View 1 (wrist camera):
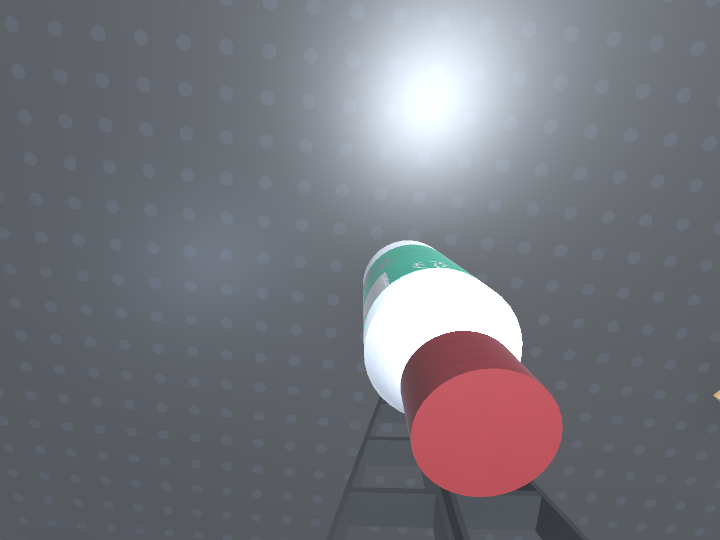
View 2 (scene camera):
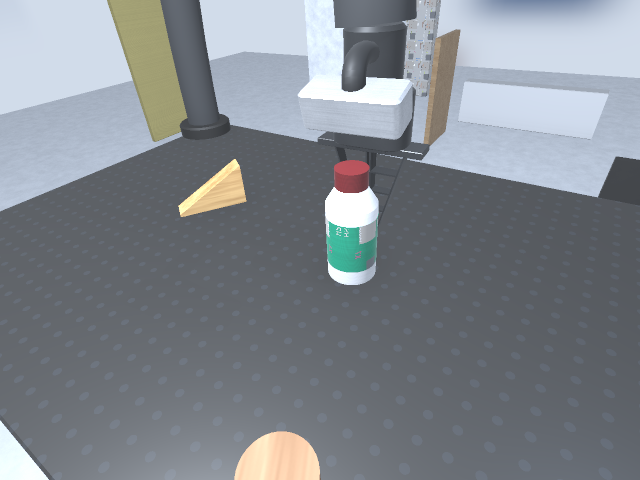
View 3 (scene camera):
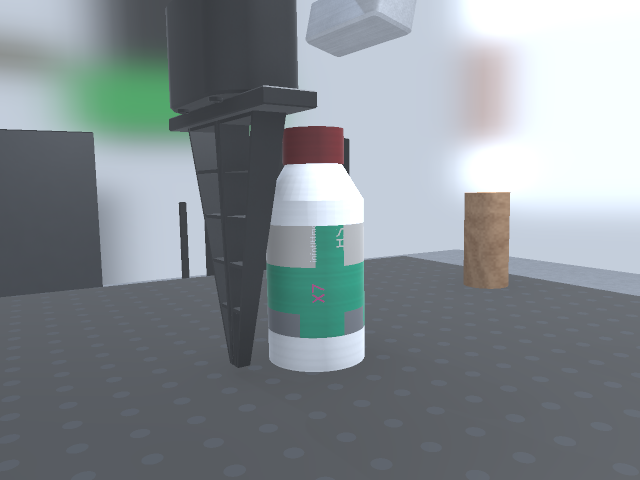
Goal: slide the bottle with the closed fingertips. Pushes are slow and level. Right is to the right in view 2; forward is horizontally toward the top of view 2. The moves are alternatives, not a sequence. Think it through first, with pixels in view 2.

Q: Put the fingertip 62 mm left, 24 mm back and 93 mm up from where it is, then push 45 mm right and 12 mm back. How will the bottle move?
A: Center of mass: (351, 229)
Path: (299, 173) to (354, 177)
The push is 97 mm up, and the edge of the base is 22 mm past the center of mass.
Tipping takes table friction over about 0.2, and most tables have more.
Answer: It starts to tip over.

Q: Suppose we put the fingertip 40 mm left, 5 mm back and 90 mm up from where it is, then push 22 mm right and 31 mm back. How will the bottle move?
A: Center of mass: (351, 229)
Path: (325, 165) to (353, 180)
The push is 94 mm up, and the edge of the base is 22 mm past the center of mass.
Tipping takes table friction over about 0.2, and most tables have more.
Answer: It starts to tip over.
